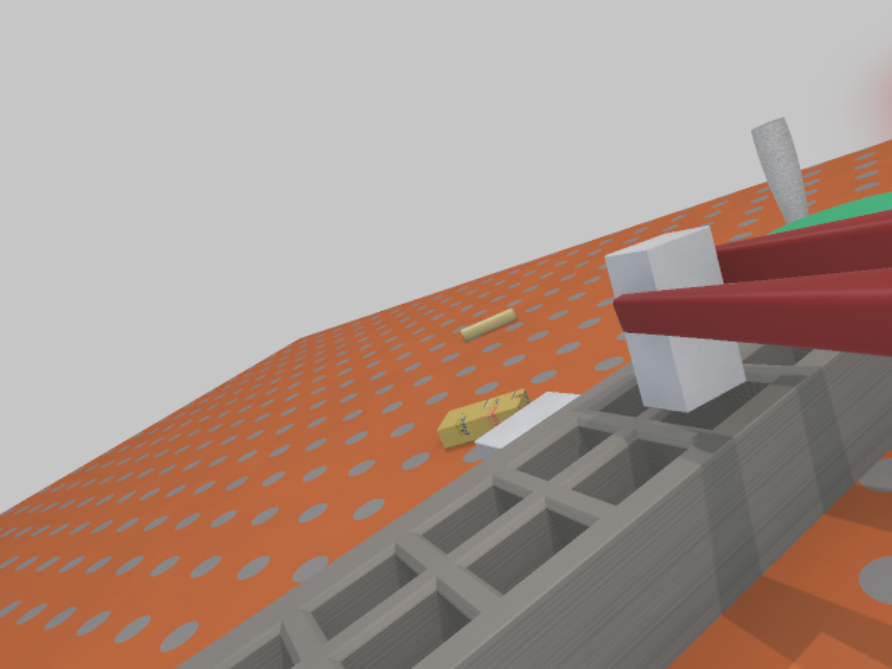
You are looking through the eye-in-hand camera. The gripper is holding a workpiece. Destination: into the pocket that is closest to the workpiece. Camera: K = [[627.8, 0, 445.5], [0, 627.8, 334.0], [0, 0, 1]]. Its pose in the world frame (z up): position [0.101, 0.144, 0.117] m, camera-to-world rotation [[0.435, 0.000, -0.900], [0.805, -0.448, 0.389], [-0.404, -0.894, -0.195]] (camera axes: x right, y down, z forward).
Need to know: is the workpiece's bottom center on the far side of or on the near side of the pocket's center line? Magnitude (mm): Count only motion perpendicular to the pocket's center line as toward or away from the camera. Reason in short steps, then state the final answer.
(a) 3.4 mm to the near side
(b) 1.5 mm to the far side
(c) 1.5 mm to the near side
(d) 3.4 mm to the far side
Bottom at [694, 394], pocket at [713, 397]
Gap along the axis ≈ 1.7 mm
Pushed straight in, it lands at [696, 400]
Its miss has a component of 2.3 px to the far side
Scale that way ≈ 1.5 px/mm
Offset = 2.3 / 1.5 = 1.5 mm
Answer: b

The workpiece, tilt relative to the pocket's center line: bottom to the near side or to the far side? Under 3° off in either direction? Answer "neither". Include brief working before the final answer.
Bottom at [694, 394]
30 mm back along its center line: [669, 295]
If it were straight, that would be at [659, 300]
The difference has a component of 2.6 px to the far side
At about 0.96 px/mm, that's 2.6 / 0.96 = 2.7 mm
Its upper end leans asin(2.7 / 30) = 5° that way, so its bottom points to the near side
Answer: Near side

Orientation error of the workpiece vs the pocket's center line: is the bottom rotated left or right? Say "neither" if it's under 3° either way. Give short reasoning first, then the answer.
Bottom at [694, 394]
30 mm back along its center line: [669, 295]
If it were straight, that would be at [659, 300]
The difference has a component of 11.4 px right
At about 3.79 px/mm, that's 11.4 / 3.79 = 3.0 mm
Its upper end leans asin(3.0 / 30) = 6° that way, so its bottom points left
Answer: Left

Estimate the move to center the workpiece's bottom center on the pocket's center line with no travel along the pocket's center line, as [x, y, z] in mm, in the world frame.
[4.2, 2.2, 0.0]

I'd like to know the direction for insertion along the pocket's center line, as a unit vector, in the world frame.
[0.00, 0.00, -1.00]

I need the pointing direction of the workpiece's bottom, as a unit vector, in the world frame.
[0.00, -0.13, -0.99]

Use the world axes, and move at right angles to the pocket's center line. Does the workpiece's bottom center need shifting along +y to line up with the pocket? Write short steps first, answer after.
Move right ≈ 4.5 mm, along [0.68, 0.73, 0.00]
Move to the far side ≈ -1.5 mm, along [-0.73, 0.68, 0.00]
y: 4.5 × 0.73 + -1.5 × 0.68 = 2.3 mm
Answer: Yes
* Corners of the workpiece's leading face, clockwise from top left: [646, 406], [700, 378], [744, 382], [687, 413]
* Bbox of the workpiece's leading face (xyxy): [646, 378, 744, 413]
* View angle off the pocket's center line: 65°
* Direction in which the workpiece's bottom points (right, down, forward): [0.29, 0.95, 0.14]
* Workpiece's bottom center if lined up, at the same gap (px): [711, 392]
